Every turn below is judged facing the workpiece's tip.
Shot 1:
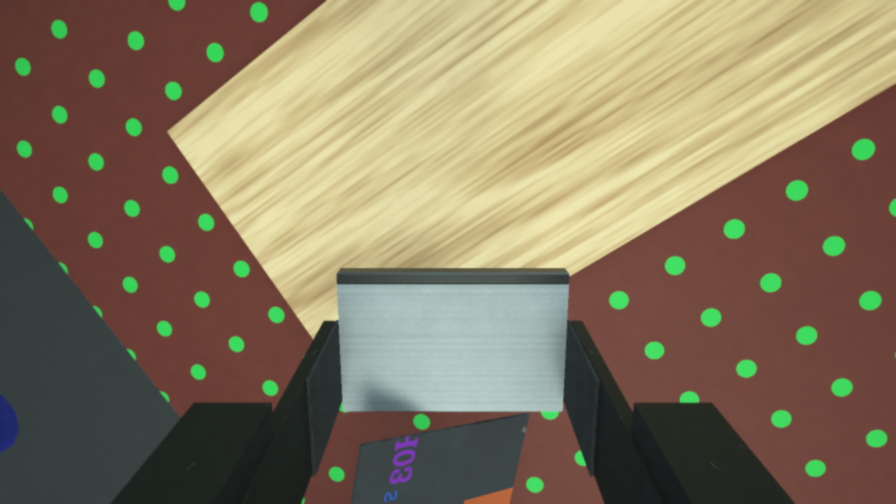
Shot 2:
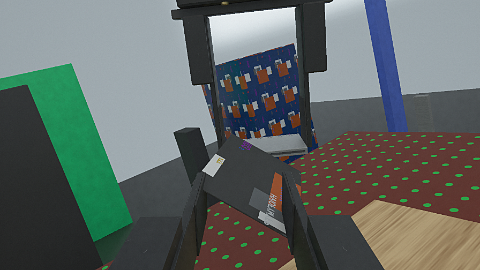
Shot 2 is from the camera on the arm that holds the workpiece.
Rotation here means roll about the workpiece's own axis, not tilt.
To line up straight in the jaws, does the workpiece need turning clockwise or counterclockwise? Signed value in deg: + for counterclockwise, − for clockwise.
-28
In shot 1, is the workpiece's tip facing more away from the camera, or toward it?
toward
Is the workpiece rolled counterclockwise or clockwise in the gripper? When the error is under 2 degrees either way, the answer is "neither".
counterclockwise
